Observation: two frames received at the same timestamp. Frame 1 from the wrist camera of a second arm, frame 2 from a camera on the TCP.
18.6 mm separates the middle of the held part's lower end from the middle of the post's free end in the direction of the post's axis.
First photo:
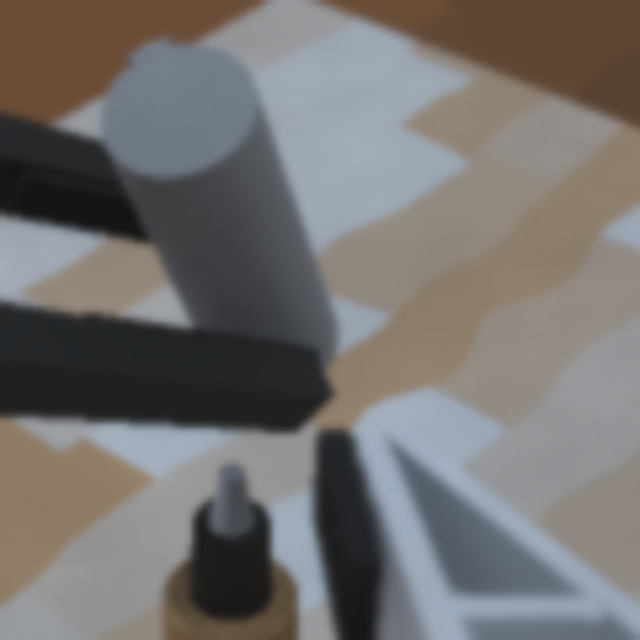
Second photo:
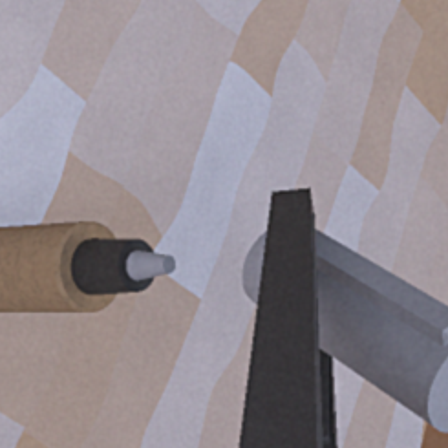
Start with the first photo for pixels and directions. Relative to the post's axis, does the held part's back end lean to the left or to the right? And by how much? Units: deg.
12° left
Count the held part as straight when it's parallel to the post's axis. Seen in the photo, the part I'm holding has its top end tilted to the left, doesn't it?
Yes
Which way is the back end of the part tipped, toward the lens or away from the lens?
Toward the lens
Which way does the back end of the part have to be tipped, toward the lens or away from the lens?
Away from the lens
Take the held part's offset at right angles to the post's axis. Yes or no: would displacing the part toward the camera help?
No
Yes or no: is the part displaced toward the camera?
Yes
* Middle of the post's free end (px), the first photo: [232, 472]
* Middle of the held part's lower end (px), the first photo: [273, 341]
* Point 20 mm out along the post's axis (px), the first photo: [233, 323]
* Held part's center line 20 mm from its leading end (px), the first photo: [229, 235]
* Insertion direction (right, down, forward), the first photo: [0.01, 0.79, 0.62]
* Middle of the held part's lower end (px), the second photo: [277, 263]
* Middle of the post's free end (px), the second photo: [169, 264]
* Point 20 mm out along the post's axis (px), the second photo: [266, 261]
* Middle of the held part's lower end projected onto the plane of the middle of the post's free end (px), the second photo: [187, 266]
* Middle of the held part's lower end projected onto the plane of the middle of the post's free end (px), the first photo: [269, 479]
